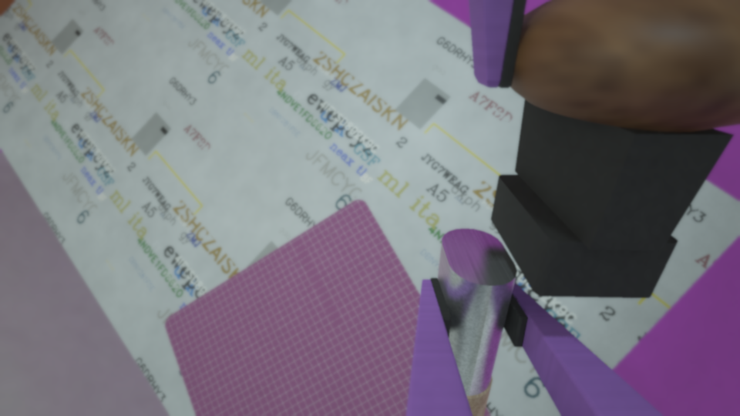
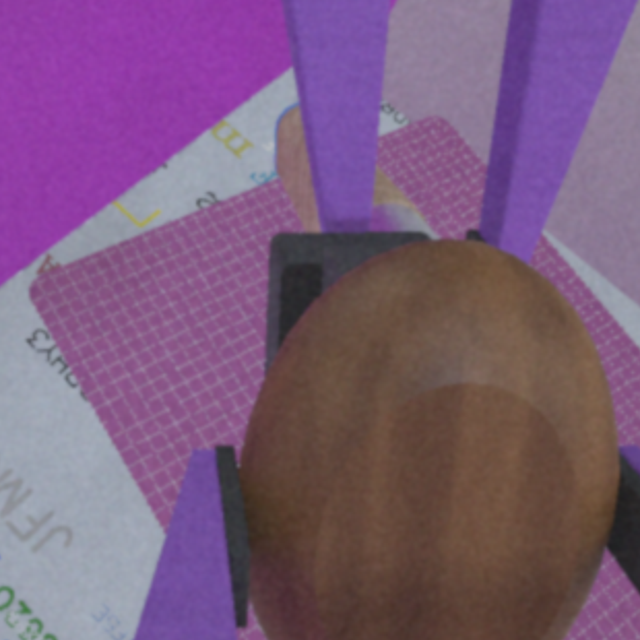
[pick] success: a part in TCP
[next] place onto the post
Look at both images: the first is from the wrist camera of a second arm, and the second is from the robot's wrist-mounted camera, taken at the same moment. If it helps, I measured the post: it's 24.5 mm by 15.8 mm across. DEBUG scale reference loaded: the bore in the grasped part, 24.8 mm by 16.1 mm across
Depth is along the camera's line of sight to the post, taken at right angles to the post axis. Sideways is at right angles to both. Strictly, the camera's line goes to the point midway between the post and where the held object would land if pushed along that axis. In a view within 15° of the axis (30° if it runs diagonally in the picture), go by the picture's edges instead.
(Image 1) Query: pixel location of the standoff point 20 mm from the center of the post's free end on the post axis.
(489, 179)

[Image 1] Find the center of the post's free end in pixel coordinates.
(476, 253)

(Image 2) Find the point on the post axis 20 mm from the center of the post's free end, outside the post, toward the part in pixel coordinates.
(489, 420)

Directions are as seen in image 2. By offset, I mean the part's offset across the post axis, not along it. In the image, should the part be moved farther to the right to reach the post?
Yes

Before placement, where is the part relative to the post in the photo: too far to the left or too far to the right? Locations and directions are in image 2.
It's too far to the left.

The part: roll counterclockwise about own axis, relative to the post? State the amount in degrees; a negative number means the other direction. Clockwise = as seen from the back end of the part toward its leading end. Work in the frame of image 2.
-1

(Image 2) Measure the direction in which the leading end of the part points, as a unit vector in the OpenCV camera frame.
[-0.01, -0.35, 0.94]

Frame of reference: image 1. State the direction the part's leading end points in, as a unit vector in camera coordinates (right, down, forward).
[0.00, 0.89, 0.46]

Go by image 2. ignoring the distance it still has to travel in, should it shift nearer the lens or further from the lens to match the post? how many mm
further from the lens, 13 mm

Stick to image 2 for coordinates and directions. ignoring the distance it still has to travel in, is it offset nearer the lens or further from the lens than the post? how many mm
nearer the lens, 13 mm

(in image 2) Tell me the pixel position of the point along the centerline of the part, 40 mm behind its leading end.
(418, 497)

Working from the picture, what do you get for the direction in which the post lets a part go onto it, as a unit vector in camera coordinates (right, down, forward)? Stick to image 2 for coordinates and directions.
[-0.01, -0.35, 0.94]

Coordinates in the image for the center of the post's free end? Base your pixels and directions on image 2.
(443, 353)

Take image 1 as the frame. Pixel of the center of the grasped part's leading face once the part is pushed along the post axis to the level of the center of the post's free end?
(552, 267)

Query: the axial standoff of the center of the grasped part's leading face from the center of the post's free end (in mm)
5 mm

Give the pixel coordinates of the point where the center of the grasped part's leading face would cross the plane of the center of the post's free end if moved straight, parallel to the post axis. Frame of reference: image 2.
(337, 321)

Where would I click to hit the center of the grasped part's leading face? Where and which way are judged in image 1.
(557, 251)

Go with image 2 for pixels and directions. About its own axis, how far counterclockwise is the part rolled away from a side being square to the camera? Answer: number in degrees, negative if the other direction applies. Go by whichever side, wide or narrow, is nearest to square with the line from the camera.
-26

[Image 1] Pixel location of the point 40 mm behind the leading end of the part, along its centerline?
(614, 62)

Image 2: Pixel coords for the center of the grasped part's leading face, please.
(343, 334)
